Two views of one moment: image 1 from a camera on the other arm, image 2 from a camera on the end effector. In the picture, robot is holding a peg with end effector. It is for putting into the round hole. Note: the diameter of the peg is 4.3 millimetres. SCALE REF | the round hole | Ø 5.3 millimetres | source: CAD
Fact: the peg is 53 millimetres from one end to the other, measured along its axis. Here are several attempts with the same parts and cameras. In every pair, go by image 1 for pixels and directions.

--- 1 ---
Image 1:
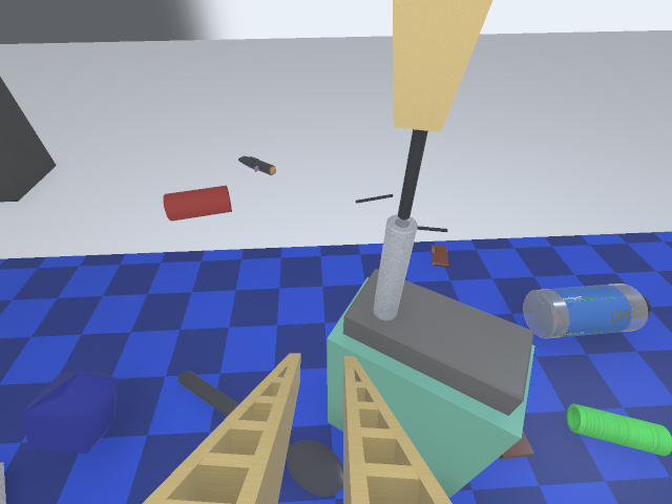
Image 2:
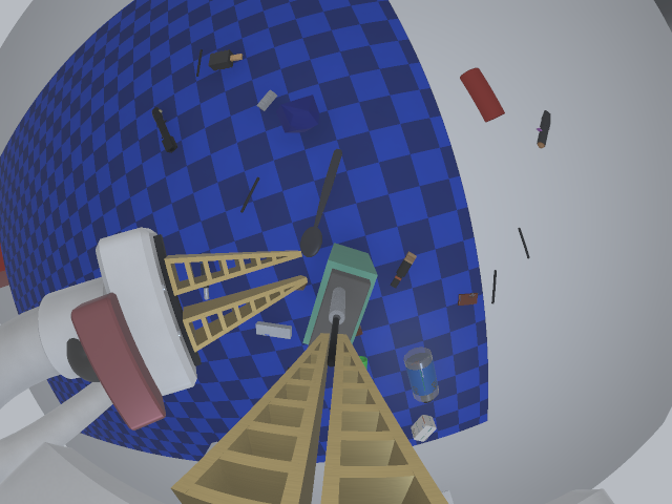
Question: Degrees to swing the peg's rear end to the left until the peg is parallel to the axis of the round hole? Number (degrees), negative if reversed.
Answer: 0

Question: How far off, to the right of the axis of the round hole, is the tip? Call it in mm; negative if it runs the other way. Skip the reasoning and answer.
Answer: +0.1

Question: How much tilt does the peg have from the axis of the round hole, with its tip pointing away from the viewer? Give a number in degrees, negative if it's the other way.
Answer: 0

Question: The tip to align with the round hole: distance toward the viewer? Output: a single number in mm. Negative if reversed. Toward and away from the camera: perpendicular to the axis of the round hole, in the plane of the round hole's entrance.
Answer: -0.3

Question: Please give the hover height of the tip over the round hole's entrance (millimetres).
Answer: 2.8 mm

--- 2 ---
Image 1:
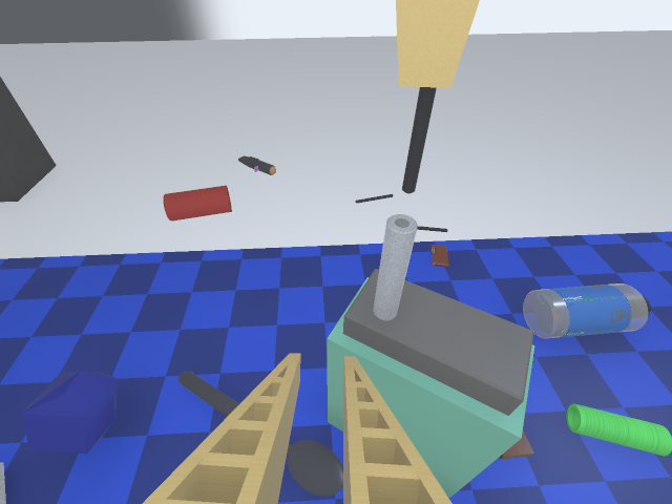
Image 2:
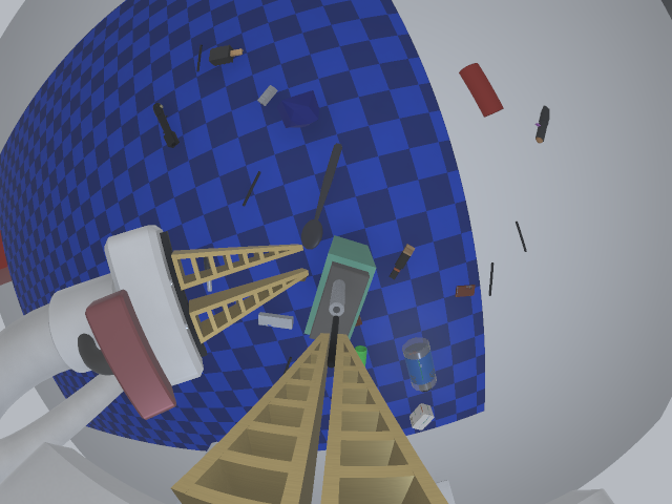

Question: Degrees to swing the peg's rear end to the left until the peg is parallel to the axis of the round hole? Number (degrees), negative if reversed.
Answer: 0

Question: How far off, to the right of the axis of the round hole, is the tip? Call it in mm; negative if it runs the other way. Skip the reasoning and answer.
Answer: -0.1

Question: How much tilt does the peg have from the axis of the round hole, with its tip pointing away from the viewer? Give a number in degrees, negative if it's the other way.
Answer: 0

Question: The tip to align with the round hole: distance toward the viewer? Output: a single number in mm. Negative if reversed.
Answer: +0.2

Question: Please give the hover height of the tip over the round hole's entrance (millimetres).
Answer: 13.3 mm
